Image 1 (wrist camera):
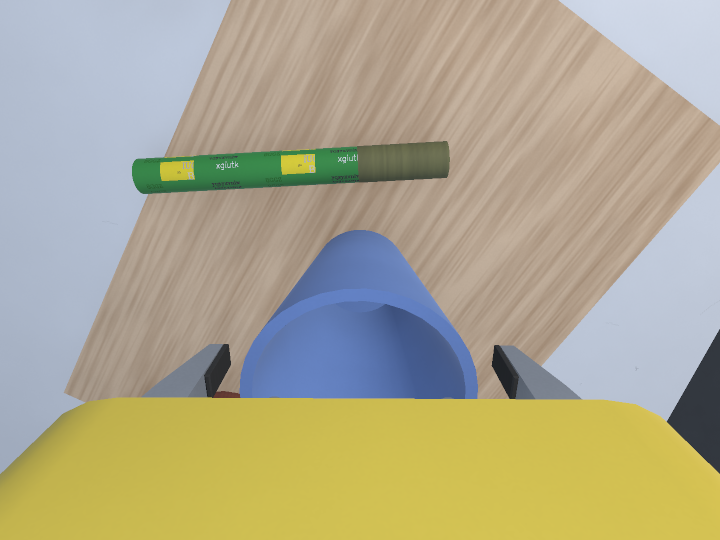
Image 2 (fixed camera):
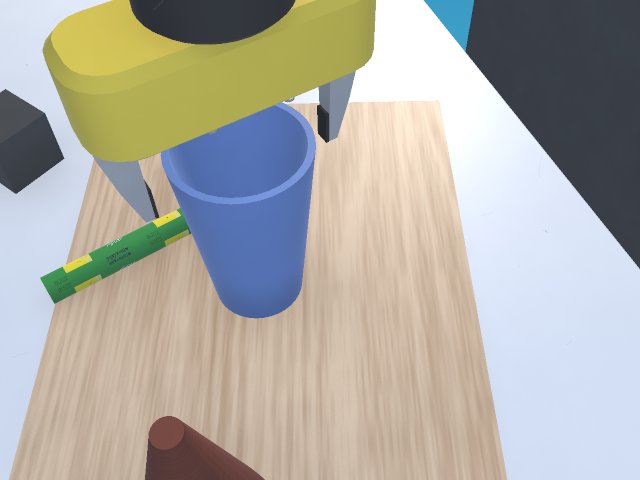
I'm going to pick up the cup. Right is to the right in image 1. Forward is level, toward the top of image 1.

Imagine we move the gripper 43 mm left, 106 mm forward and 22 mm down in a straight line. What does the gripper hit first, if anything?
Nothing
